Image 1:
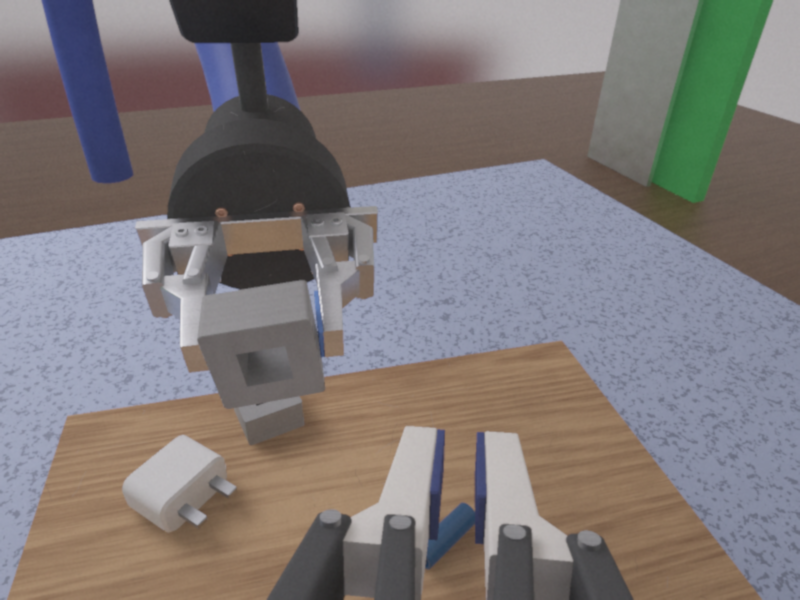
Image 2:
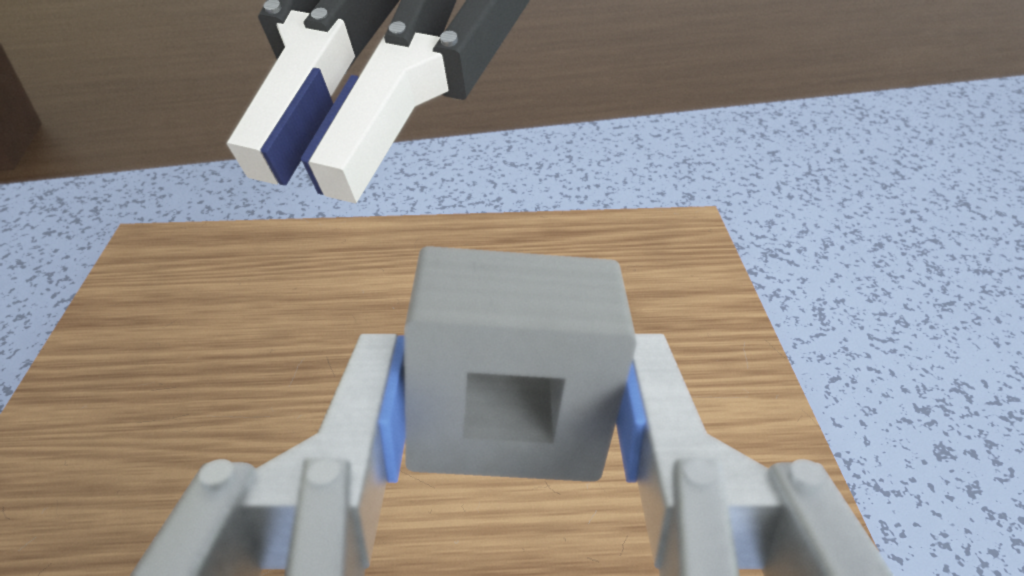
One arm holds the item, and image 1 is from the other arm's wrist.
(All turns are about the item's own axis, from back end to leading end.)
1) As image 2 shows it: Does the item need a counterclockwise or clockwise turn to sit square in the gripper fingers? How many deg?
counterclockwise, 5.0°
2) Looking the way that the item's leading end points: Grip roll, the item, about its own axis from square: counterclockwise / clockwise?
clockwise
